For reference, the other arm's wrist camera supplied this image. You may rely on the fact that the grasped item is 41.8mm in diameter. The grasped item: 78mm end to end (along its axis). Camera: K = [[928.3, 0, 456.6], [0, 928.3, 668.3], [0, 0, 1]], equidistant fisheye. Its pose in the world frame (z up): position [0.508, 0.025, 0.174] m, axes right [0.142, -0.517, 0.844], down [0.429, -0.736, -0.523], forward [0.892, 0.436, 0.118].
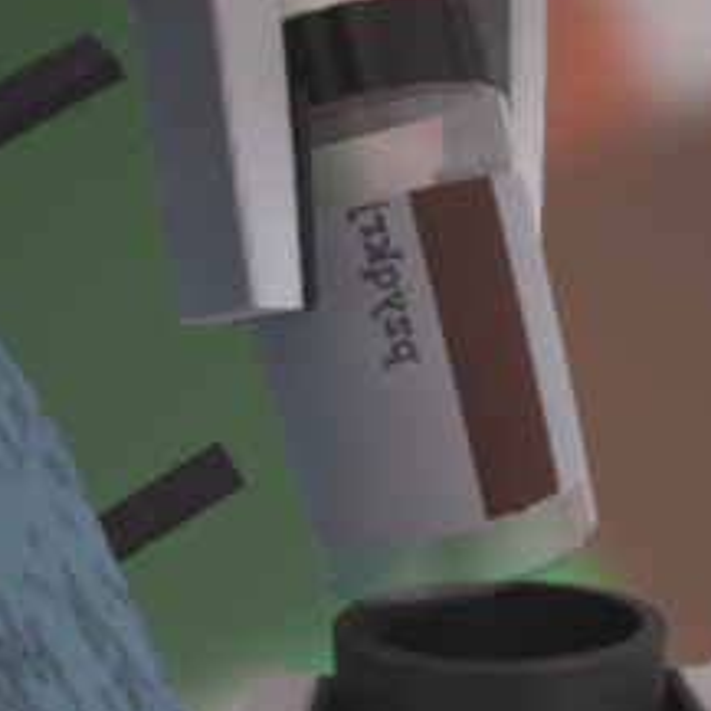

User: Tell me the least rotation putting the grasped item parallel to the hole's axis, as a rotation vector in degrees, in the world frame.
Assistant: [8, 12, -3]

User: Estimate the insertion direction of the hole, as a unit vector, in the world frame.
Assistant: [0.69, -0.57, -0.44]

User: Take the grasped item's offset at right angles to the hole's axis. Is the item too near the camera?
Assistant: No

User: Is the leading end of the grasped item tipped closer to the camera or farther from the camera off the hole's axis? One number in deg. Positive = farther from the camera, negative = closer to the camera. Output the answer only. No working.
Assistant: +8

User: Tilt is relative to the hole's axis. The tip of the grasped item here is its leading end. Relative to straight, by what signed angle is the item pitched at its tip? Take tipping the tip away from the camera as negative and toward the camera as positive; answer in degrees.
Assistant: -8°

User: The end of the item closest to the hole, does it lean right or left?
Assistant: It leans right.

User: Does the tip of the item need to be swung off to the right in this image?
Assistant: No.

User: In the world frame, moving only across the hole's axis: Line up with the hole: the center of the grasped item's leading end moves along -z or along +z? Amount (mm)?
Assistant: +z, 4 mm

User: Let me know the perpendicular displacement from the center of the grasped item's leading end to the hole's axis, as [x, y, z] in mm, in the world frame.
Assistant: [-1.6, -4.9, 3.8]
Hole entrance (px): [499, 616]
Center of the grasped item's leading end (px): [461, 554]
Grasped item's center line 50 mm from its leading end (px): [379, 225]
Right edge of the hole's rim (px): [641, 615]
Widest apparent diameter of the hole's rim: 288 px
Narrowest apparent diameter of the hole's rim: 77 px
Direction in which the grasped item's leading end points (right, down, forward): [0.23, 0.87, 0.43]
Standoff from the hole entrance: 9 mm
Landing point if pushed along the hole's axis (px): [462, 611]
